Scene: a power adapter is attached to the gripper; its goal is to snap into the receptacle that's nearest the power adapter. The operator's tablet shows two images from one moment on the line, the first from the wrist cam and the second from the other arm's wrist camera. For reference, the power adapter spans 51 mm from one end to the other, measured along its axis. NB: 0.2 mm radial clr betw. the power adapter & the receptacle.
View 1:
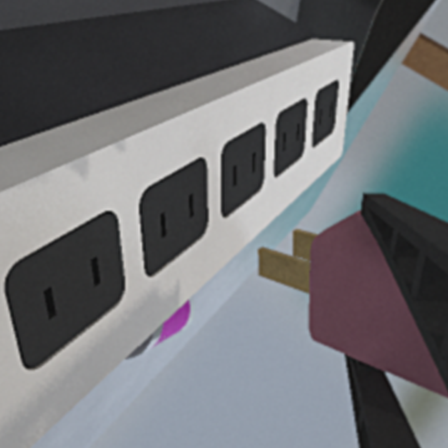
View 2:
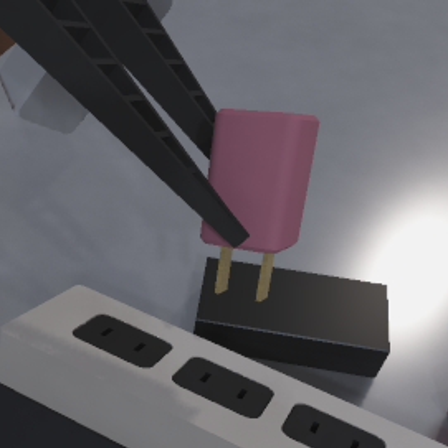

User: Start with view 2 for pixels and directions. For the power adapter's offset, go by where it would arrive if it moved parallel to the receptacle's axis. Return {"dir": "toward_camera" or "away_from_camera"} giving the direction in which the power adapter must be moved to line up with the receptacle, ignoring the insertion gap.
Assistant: {"dir": "toward_camera"}

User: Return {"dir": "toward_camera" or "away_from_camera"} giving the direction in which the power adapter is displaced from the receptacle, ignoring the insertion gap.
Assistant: {"dir": "away_from_camera"}

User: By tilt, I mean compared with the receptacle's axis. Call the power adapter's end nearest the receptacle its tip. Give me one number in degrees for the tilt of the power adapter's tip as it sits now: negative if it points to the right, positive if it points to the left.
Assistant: -11°

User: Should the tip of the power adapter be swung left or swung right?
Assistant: It should be swung left.

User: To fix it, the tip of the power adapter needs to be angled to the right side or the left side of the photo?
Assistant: It needs to be angled to the left side.

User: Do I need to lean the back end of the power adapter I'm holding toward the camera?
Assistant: Yes.

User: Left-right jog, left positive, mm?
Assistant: -5 mm
